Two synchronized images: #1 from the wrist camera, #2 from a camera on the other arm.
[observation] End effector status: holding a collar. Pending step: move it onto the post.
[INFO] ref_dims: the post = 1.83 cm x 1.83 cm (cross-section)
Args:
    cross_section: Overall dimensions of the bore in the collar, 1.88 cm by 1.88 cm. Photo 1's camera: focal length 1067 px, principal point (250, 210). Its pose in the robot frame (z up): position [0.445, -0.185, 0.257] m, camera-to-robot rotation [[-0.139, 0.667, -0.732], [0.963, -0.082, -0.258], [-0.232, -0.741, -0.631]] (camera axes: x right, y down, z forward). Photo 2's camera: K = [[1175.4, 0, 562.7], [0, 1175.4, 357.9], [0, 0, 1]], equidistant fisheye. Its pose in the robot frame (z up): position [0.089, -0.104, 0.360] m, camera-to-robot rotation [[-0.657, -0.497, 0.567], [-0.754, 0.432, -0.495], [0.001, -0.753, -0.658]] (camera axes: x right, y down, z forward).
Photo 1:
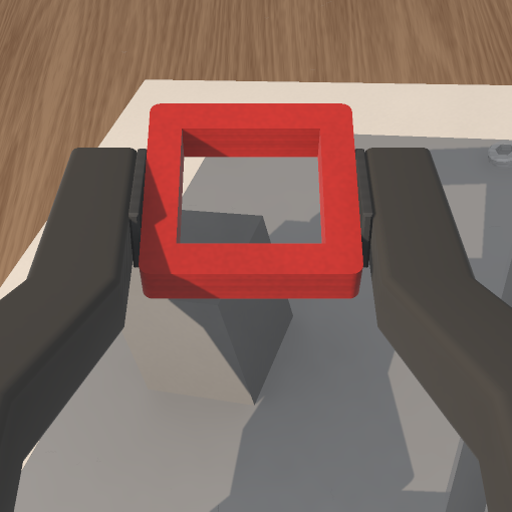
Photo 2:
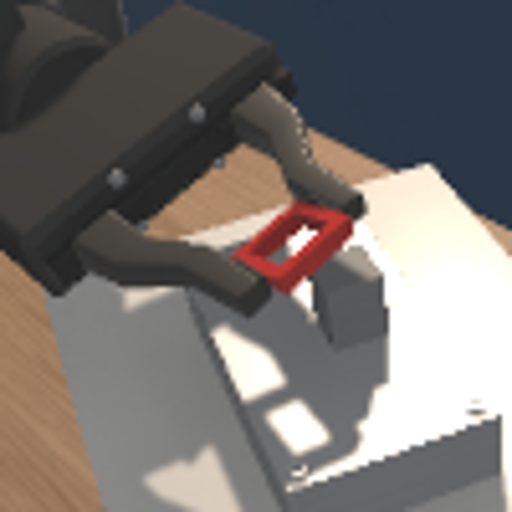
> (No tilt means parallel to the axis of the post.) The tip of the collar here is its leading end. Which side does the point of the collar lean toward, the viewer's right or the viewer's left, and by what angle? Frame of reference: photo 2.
The viewer's right, 18.8°
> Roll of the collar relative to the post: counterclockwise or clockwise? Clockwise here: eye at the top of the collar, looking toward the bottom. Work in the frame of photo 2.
Counterclockwise
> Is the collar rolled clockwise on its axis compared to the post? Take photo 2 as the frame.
No
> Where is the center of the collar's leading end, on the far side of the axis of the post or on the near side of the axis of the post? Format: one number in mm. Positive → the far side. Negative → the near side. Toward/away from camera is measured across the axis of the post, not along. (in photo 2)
-3.1
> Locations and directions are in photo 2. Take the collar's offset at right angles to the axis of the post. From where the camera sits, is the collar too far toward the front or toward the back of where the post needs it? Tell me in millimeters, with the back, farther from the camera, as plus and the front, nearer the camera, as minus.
-3.1 mm
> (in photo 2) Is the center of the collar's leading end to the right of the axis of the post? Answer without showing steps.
No
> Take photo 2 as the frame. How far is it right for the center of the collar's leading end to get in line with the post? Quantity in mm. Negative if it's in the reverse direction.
12.8
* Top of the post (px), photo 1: (184, 253)
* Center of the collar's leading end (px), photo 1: (250, 211)
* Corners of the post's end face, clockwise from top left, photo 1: (154, 207), (262, 215), (217, 305), (103, 292)
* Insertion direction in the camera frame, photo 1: [0.23, 0.74, 0.63]
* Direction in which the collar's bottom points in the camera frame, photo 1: [0.00, 0.58, 0.81]
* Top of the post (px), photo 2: (344, 267)
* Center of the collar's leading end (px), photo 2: (297, 254)
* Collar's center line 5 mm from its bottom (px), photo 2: (289, 240)
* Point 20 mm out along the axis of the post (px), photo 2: (336, 211)
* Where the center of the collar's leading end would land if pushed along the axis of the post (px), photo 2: (301, 280)
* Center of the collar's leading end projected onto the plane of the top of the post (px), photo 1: (266, 261)
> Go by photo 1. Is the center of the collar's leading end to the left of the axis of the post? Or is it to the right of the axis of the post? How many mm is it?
Right, 10.8 mm
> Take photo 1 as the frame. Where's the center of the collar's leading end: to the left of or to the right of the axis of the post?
Right
